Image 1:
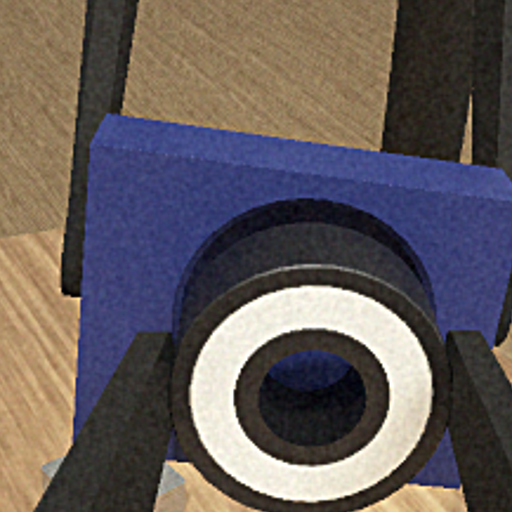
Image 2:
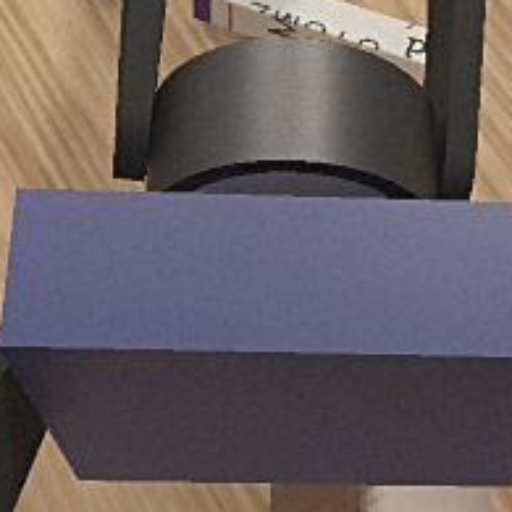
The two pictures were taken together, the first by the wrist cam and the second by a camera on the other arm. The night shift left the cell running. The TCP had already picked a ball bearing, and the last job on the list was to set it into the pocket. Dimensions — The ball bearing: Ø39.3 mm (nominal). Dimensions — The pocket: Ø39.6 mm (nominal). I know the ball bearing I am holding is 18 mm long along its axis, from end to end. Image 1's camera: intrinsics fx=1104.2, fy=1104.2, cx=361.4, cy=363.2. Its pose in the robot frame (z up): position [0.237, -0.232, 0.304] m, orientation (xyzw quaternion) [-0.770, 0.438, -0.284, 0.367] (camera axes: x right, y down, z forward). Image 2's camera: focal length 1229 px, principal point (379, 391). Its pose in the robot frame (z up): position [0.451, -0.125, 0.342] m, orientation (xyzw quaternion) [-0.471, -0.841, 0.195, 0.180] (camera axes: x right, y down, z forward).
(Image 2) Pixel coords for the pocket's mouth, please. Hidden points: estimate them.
(291, 288)
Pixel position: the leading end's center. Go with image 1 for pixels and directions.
(307, 346)
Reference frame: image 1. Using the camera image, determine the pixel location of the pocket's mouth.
(305, 326)
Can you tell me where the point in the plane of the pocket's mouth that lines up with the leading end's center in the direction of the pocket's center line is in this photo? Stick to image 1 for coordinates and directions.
(305, 326)
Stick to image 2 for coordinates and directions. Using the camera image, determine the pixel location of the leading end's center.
(292, 235)
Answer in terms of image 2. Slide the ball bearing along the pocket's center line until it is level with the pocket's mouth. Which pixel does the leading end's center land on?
(290, 287)
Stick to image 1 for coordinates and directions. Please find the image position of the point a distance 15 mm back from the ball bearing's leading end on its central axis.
(311, 391)
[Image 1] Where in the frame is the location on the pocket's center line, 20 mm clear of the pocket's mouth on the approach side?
(310, 382)
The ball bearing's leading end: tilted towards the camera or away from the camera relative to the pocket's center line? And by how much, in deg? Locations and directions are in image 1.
0°
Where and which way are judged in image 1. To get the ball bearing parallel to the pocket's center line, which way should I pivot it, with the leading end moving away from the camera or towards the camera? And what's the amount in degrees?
0°
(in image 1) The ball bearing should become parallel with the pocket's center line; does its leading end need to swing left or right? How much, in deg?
0°
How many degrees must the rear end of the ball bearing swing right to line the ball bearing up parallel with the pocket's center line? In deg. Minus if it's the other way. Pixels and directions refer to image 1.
0
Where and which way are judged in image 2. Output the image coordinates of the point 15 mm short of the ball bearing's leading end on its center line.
(294, 138)
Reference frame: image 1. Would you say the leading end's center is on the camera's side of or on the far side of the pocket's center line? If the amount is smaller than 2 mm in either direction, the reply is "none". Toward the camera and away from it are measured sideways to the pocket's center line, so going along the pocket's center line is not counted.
none
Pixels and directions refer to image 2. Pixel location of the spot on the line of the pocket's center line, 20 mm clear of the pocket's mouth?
(294, 156)
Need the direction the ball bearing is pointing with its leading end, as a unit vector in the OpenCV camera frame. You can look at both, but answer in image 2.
[0.00, 0.94, -0.34]
